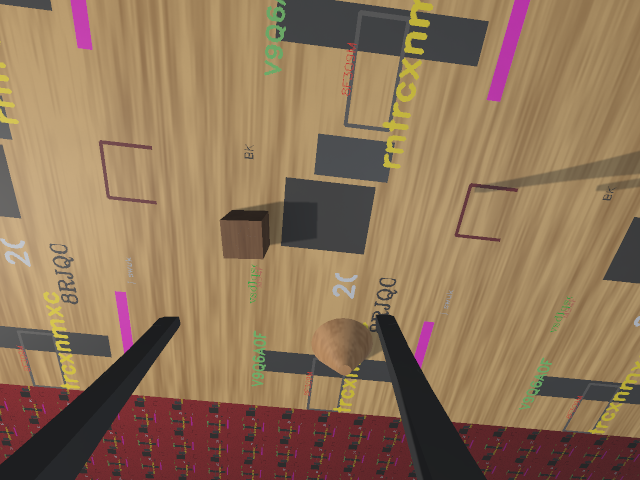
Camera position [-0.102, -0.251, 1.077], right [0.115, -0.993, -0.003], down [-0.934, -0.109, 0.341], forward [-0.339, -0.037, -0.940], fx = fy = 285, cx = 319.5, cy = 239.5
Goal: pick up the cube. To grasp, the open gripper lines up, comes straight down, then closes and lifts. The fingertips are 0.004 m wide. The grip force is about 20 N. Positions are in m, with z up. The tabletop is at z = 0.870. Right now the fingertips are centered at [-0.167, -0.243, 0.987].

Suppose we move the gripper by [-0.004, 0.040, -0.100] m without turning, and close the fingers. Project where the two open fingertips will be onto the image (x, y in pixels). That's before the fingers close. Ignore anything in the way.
[189, 232] and [292, 231]

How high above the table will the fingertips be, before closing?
0.017 m

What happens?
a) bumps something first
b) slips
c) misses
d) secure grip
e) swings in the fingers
d
